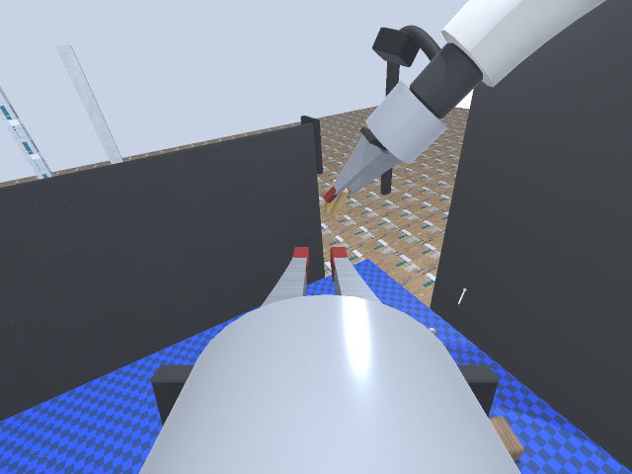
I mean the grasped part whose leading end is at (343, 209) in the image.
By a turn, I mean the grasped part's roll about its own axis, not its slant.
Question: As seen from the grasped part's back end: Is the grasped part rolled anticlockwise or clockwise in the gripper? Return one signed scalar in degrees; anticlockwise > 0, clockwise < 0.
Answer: -16

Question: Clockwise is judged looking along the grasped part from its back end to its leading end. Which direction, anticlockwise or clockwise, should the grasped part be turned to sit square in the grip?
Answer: anticlockwise

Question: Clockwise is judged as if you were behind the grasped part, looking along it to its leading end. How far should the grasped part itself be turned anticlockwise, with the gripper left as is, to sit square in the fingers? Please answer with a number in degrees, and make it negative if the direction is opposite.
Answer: 16

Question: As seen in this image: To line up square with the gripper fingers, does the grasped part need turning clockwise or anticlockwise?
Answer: clockwise
